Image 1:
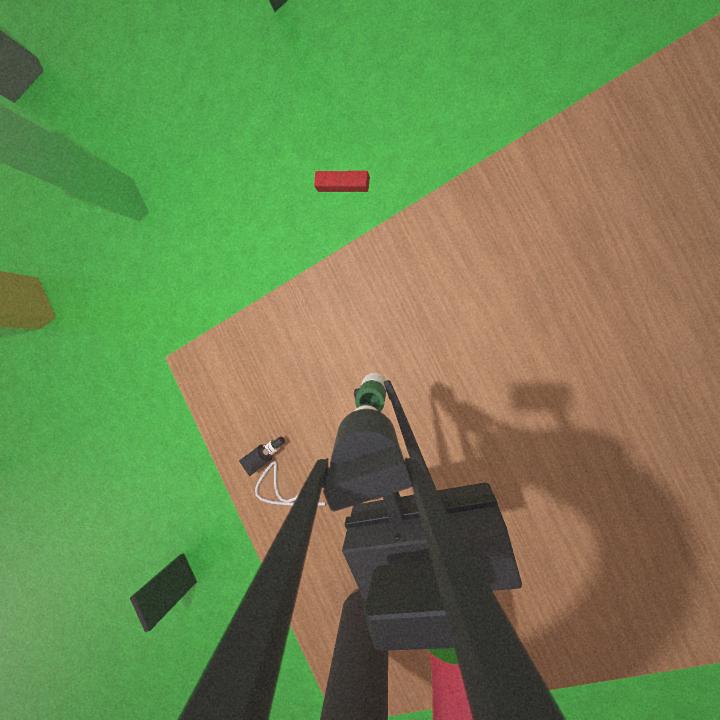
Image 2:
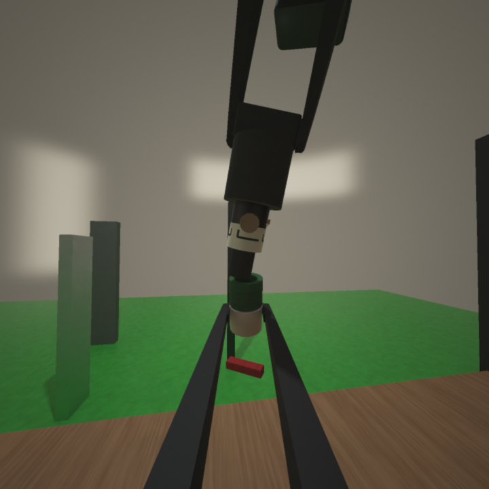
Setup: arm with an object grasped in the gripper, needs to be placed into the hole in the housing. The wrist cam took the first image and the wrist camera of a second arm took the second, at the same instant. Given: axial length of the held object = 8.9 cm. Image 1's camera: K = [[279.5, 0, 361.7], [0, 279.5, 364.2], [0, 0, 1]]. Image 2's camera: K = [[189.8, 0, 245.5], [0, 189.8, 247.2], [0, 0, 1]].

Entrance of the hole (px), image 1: [369, 402]
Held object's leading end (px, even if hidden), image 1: [366, 412]
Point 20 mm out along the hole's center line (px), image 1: [365, 415]
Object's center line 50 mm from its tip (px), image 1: [366, 443]
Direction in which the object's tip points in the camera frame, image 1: [0.01, -0.15, 0.99]
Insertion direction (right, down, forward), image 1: [0.15, -0.30, 0.94]
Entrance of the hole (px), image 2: [246, 277]
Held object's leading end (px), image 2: [239, 275]
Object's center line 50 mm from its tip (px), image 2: [255, 188]
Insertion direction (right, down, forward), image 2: [0.00, 0.98, 0.21]
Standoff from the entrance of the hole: 3.7 mm
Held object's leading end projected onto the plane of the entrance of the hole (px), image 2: [239, 281]
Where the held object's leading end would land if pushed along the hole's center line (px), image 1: [366, 410]

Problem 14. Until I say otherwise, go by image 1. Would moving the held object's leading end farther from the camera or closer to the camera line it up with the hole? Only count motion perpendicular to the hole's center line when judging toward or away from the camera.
Closer

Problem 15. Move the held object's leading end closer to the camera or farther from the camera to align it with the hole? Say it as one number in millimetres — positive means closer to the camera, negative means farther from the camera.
6.7

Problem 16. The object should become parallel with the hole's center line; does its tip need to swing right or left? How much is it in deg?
Right, 6°

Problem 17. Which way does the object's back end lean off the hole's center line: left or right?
Right

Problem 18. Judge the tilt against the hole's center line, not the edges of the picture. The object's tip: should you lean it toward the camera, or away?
toward

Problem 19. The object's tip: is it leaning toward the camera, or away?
away

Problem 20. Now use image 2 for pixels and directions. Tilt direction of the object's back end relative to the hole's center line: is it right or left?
Right

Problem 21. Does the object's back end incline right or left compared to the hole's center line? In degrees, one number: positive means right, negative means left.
11
